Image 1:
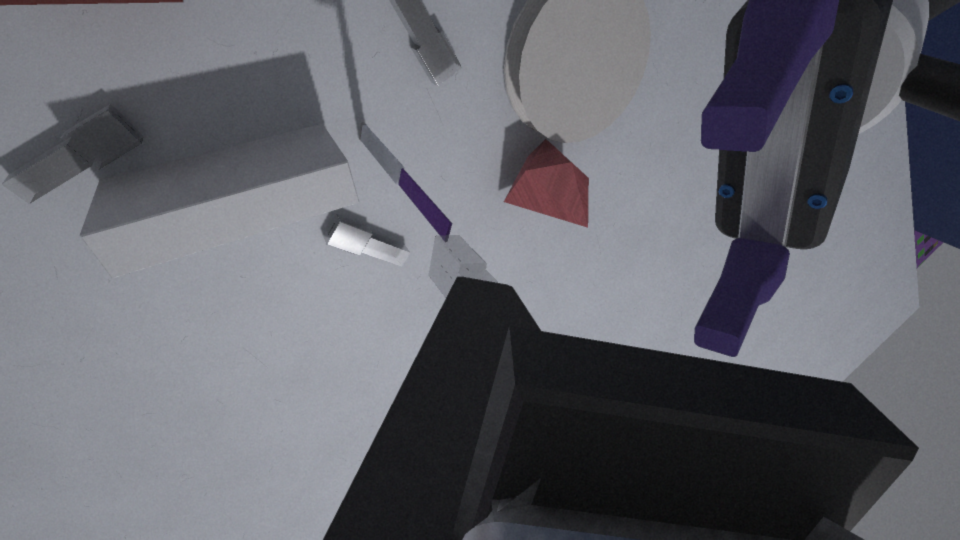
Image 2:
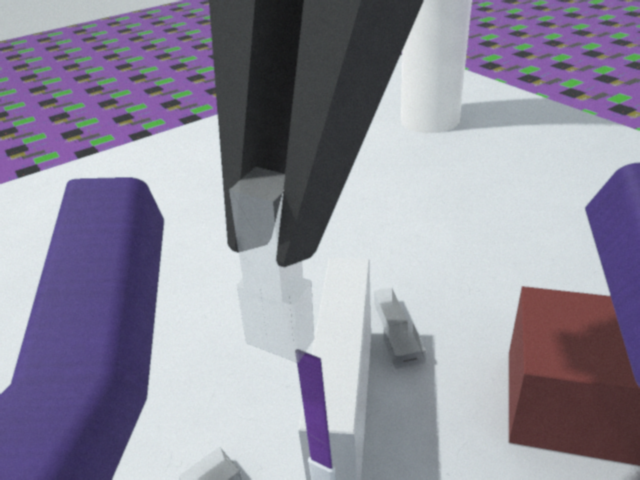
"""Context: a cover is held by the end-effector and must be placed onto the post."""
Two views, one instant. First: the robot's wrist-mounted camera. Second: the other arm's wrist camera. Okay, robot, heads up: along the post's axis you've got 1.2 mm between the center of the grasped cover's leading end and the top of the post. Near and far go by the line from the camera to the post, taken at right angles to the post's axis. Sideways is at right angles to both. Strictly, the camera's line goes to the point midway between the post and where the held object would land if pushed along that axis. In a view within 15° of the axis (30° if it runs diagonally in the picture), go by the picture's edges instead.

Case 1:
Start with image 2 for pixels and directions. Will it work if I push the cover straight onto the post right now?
Not yet. Tilt the cover's tail end 2 degrees left, pivoting on its leading end. Turn it 3 degrees clockwise, as seen from its tail end. Shift the cover 7.2 mm right and 5.7 mm closer to the camera. Then push it straight on.

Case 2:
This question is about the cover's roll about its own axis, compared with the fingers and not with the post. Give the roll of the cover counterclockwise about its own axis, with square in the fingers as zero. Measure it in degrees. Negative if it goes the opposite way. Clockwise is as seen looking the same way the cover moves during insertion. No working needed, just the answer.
0

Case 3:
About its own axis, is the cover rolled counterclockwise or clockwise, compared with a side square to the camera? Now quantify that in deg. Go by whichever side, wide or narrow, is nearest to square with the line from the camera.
Clockwise, 34 degrees

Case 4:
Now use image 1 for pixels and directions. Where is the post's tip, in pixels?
(448, 232)

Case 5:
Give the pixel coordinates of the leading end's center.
(443, 255)

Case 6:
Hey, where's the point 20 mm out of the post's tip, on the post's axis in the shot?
(472, 260)

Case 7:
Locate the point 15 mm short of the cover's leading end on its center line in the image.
(460, 275)

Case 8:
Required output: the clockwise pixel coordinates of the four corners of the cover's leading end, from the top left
(434, 235), (459, 234), (452, 274), (427, 276)

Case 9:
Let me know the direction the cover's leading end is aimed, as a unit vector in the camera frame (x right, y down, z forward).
[-0.45, -0.49, 0.75]

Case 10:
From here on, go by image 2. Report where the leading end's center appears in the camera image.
(280, 340)

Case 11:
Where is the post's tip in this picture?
(308, 354)

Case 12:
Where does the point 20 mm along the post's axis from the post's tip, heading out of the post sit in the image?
(301, 301)

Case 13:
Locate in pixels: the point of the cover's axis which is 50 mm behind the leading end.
(264, 191)

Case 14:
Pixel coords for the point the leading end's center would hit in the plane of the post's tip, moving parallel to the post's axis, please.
(280, 343)

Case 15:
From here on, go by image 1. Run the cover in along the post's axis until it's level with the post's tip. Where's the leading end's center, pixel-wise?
(442, 254)
